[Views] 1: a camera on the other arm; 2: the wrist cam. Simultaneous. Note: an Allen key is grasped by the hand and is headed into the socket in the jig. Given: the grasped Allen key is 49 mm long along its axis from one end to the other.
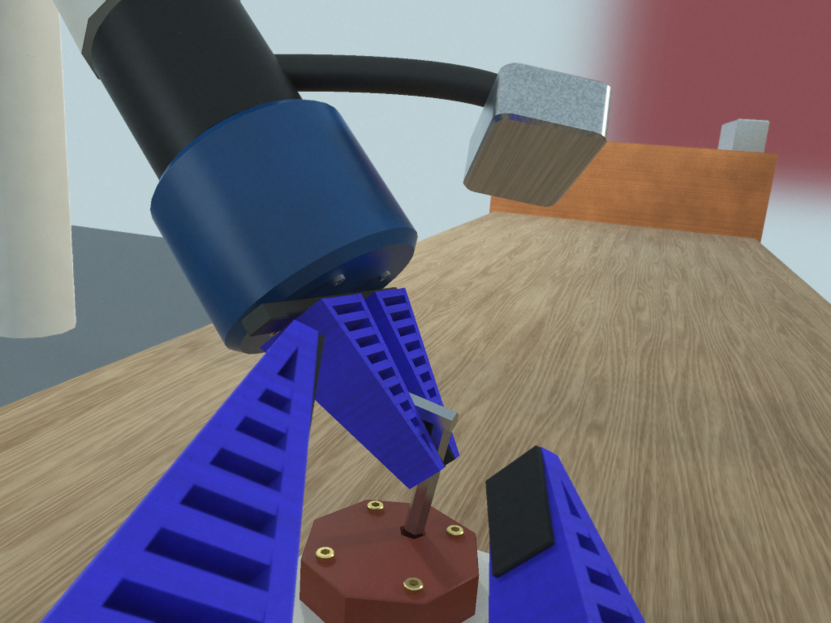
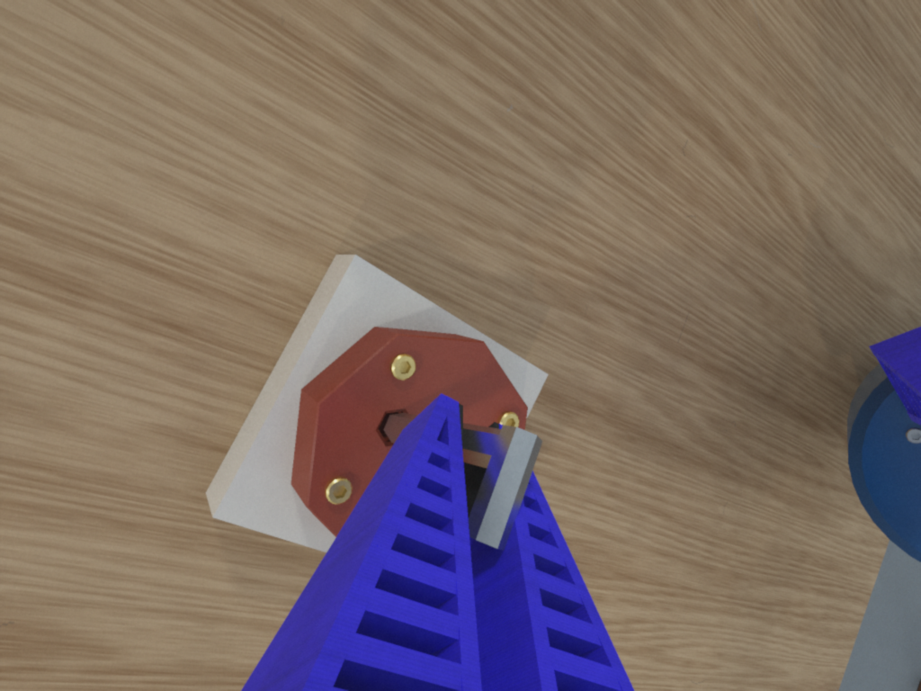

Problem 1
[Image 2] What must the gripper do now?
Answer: Tilt the Allen key's rear end 5° to the left and 9° toward the bottom of the picture, pivoting on its leading end. Then push it straight in.
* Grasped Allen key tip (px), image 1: (413, 529)
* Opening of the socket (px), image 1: (412, 530)
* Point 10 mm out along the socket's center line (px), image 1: (414, 505)
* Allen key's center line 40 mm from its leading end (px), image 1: (440, 430)
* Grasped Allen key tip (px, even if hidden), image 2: (397, 427)
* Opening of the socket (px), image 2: (395, 427)
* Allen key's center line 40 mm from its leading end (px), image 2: (498, 449)
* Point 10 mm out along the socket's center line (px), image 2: (412, 439)
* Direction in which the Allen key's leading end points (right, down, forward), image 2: [-0.55, 0.02, 0.83]
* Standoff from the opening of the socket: 0.7 mm
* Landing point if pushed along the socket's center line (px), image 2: (395, 426)
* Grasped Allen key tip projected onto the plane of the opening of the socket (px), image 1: (413, 531)

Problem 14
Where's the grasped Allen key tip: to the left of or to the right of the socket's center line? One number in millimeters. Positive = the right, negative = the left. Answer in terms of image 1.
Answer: 0.2

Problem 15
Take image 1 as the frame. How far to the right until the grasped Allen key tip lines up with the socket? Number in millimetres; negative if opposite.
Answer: -0.2

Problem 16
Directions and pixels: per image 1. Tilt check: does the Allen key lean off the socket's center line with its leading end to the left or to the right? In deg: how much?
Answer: Left, 9°
